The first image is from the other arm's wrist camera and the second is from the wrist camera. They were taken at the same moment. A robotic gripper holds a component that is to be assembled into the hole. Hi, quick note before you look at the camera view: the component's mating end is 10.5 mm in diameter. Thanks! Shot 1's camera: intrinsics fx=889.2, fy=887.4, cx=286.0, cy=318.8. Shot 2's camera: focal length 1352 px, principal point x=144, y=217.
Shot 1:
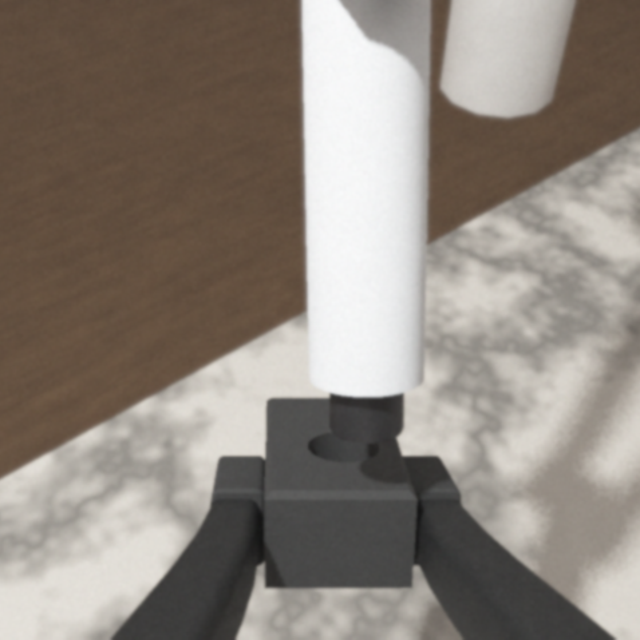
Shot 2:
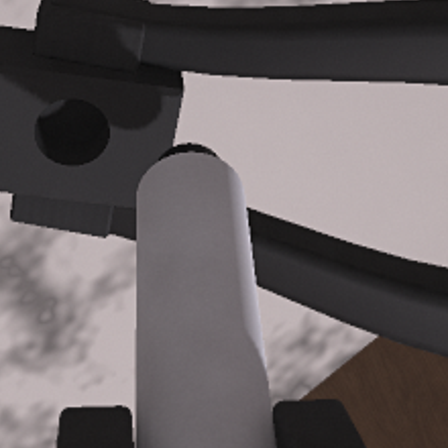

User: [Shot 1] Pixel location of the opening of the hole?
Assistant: x=343, y=446
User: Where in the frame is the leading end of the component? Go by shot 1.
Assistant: x=366, y=429
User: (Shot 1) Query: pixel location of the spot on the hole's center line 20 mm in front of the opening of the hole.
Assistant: x=347, y=330
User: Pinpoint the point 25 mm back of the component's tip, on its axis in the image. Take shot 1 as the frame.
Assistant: x=366, y=256
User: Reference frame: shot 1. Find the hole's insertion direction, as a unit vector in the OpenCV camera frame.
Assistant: [-0.01, 0.96, 0.28]
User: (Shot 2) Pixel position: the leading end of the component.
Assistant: x=188, y=171
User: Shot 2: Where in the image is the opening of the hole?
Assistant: x=72, y=132
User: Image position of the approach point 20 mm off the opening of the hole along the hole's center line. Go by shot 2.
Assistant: x=70, y=197
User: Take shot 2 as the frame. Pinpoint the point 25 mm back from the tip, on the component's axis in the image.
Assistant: x=194, y=265
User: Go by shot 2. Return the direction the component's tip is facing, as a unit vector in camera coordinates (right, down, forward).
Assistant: [0.00, -0.54, 0.84]
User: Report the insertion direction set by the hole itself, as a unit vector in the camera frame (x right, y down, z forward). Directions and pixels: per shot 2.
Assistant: [-0.04, -0.52, 0.85]
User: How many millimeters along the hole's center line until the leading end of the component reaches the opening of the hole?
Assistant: 10.7 mm
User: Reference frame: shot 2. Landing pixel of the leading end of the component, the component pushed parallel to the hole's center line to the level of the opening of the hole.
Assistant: x=184, y=138
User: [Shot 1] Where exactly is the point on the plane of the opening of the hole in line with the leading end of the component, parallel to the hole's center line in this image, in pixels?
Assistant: x=364, y=497
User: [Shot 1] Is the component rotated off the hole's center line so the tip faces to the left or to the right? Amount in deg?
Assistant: 2 deg right
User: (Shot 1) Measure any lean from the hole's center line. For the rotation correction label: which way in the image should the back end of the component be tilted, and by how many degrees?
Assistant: Right, 2°
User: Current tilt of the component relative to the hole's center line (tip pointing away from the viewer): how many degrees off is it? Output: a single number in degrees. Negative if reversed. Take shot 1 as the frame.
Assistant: -1
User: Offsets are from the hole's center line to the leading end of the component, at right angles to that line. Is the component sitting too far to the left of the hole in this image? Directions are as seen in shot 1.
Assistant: No
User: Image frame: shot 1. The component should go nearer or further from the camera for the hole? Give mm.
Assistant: Further, 17.5 mm.
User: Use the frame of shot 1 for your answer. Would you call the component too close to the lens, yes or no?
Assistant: Yes
